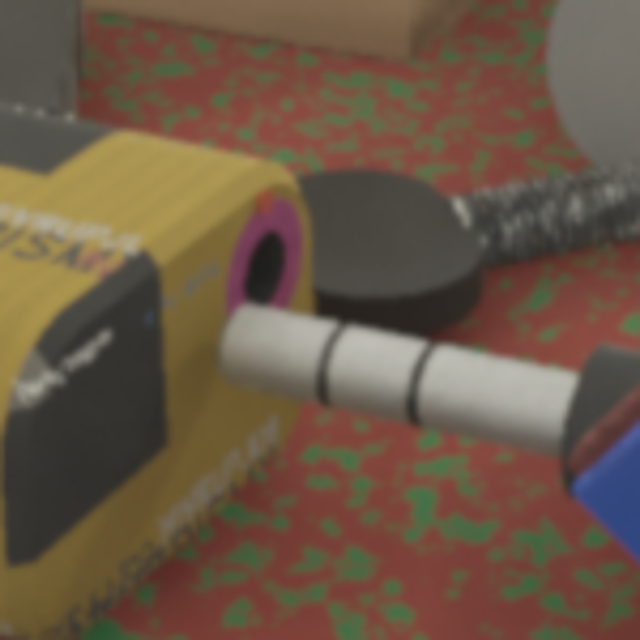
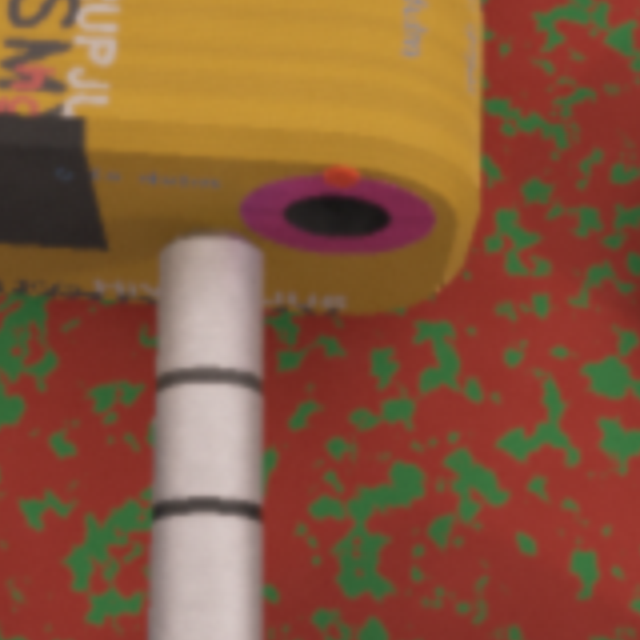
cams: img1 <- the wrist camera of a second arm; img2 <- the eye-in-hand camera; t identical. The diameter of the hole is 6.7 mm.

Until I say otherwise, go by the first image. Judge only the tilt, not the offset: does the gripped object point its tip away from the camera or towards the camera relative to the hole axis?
Towards
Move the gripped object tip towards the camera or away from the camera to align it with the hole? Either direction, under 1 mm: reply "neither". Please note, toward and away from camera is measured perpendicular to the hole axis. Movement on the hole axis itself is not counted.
Away
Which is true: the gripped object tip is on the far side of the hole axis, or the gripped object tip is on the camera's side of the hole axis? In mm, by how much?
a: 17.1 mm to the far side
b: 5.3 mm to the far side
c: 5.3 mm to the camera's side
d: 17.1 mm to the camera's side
c
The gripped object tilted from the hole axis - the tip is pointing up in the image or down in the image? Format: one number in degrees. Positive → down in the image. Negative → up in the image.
1
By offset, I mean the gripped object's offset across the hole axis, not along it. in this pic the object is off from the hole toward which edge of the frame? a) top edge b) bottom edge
b
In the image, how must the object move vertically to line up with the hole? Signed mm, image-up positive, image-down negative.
+6.1 mm
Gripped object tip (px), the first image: (229, 342)
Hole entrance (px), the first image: (264, 270)
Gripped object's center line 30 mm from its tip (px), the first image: (589, 421)
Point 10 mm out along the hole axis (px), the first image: (374, 296)
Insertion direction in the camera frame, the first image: [-0.91, -0.15, 0.39]
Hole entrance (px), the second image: (337, 216)
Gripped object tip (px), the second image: (211, 242)
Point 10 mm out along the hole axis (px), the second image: (329, 373)
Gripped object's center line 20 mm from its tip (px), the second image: (206, 571)
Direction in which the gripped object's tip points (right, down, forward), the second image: [0.01, -0.90, 0.45]
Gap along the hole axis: 1.3 mm
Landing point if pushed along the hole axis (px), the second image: (213, 223)
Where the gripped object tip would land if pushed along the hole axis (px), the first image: (214, 338)
